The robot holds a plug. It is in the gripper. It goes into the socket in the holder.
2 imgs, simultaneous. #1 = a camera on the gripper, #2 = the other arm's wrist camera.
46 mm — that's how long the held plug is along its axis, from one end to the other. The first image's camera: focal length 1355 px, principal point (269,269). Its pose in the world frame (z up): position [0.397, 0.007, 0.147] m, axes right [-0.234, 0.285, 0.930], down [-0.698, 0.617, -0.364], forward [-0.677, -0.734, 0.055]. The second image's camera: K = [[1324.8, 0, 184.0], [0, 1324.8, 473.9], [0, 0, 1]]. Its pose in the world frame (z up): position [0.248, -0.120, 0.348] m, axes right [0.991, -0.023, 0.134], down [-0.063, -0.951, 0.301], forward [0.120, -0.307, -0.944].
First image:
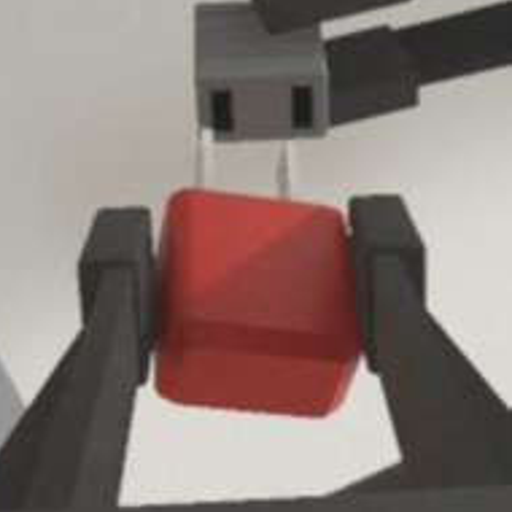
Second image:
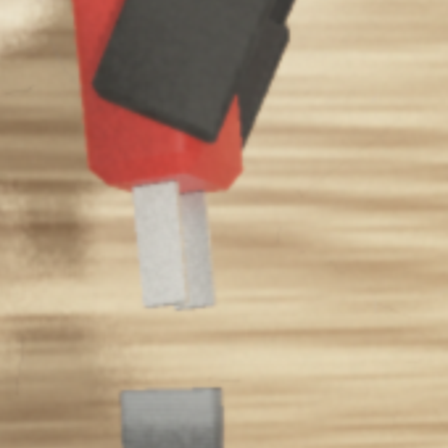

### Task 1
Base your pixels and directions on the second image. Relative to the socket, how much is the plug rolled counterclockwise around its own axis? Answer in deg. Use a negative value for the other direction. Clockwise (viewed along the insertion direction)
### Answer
-14.2
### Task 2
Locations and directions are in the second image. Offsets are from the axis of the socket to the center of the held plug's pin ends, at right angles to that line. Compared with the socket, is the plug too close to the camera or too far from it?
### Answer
Too far
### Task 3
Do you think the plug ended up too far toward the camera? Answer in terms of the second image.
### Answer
No
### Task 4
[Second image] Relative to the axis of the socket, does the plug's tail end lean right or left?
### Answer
left
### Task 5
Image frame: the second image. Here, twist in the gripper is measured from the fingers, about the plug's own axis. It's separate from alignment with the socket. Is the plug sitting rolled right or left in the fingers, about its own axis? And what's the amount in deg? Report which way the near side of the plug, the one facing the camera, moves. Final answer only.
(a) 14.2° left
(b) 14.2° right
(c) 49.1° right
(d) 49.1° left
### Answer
a
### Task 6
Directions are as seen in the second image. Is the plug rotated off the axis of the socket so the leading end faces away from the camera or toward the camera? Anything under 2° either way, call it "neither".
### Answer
neither
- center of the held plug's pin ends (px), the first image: (244,148)
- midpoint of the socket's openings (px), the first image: (262,109)
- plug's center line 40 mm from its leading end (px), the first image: (256,348)
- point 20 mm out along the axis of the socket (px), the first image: (267,188)
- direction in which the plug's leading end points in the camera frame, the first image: [-0.05, -0.71, 0.70]
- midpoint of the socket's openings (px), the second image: (173,388)
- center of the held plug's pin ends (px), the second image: (181,307)
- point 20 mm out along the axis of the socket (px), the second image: (169,246)
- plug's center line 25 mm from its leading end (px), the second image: (165,131)
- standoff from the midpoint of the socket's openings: 11.6 mm
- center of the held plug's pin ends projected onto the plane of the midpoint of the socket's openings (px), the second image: (183,388)
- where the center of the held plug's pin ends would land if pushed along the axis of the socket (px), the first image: (242,104)
